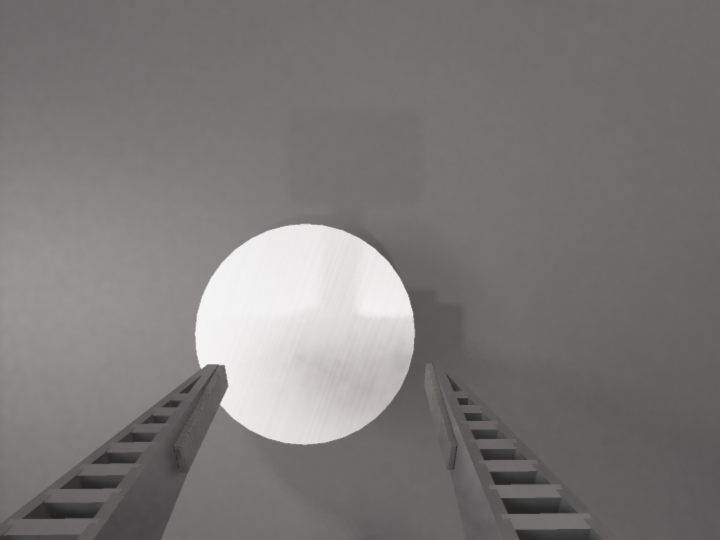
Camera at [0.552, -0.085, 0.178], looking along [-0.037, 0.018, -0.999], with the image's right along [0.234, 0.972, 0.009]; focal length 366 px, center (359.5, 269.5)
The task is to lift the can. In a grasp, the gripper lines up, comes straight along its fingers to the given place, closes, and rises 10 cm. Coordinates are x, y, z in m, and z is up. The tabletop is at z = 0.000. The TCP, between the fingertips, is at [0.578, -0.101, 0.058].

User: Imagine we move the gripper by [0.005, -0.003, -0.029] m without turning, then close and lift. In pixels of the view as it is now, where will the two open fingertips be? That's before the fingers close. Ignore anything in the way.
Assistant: [249, 370] and [408, 369]

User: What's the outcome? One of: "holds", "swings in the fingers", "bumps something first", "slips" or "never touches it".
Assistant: bumps something first

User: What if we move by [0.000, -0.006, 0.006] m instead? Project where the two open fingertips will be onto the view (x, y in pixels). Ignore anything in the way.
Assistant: [202, 384] and [410, 382]

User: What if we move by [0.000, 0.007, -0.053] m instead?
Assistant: [282, 343] and [419, 342]

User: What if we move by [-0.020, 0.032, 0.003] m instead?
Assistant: [308, 292] and [507, 291]

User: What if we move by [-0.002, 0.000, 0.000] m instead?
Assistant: [226, 369] and [423, 367]
